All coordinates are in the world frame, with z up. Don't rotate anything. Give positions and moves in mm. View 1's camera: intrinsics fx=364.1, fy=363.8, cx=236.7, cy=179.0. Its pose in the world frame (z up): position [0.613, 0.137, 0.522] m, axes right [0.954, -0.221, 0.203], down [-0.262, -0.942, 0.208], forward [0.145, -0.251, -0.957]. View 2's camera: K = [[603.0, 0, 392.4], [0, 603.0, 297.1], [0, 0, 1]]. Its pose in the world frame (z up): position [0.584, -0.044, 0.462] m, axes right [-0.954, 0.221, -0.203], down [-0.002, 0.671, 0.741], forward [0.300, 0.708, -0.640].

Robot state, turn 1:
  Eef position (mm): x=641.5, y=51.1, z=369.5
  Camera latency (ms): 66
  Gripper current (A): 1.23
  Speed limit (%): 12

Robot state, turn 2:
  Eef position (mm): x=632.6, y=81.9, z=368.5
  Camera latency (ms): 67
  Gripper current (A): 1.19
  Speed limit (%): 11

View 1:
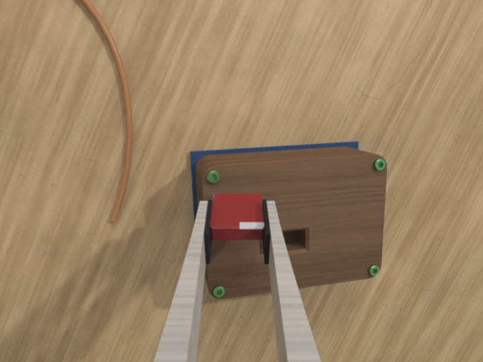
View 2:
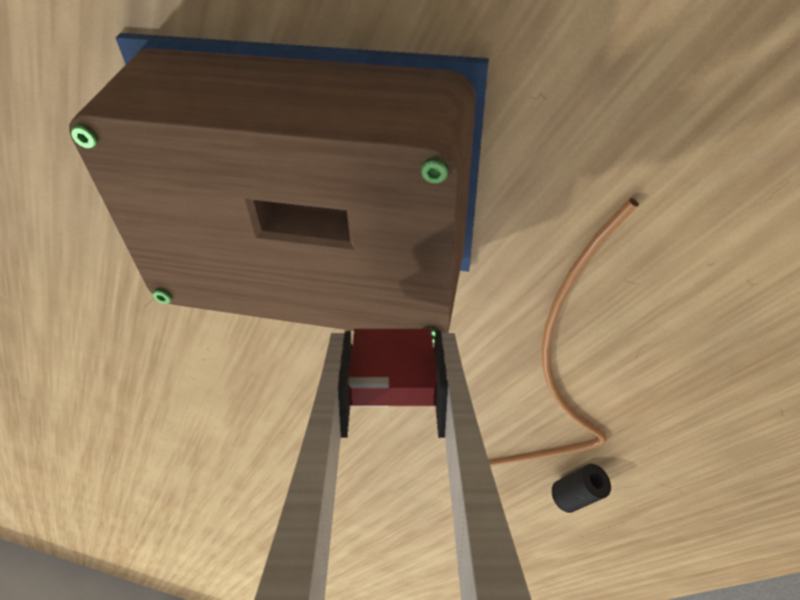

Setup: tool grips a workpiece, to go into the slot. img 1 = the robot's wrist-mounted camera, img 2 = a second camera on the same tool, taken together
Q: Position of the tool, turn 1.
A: x=641.5, y=51.1, z=369.5
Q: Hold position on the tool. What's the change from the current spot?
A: x=0.0, y=0.0, z=0.0
